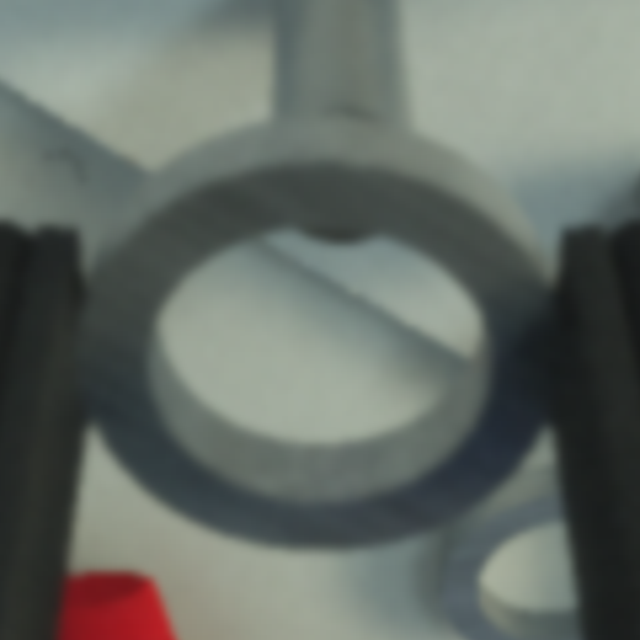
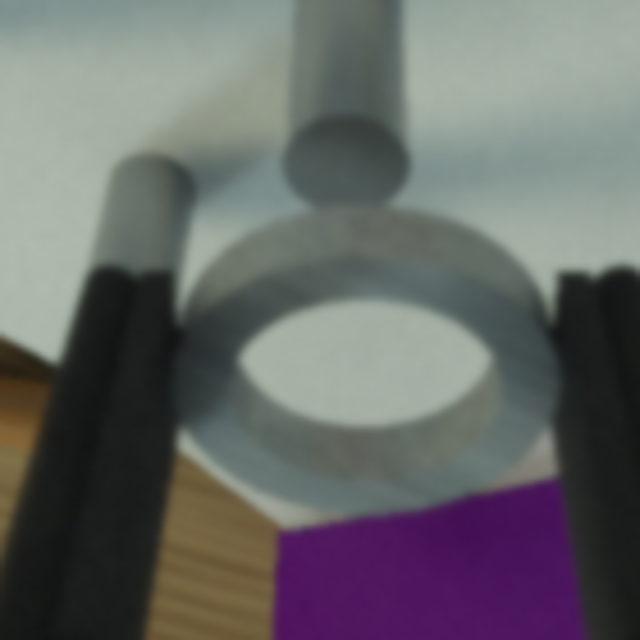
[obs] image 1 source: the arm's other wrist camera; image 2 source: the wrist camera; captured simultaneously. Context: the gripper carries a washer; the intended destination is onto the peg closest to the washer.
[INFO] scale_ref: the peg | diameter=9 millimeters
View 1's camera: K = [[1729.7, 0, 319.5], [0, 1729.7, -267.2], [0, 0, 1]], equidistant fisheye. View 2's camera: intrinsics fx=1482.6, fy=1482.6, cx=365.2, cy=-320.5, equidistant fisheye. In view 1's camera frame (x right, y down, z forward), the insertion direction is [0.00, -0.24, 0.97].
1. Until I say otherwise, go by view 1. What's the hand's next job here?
It's lined up and straight, so slide it straight on.
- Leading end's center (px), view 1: (320, 316)
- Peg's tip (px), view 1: (343, 179)
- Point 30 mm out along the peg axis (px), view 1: (352, 510)
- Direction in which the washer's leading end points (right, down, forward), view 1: [0.00, -0.24, 0.97]
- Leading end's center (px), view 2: (365, 341)
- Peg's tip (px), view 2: (346, 166)
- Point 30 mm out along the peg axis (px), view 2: (340, 494)
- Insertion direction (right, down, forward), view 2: [0.00, -0.33, 0.95]
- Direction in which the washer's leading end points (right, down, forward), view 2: [0.00, -0.33, 0.95]
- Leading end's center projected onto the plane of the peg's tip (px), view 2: (365, 179)
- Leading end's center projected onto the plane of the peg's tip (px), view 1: (320, 160)
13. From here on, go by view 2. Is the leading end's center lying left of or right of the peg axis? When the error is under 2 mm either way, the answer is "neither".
neither
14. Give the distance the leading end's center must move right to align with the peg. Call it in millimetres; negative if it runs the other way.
-1.4
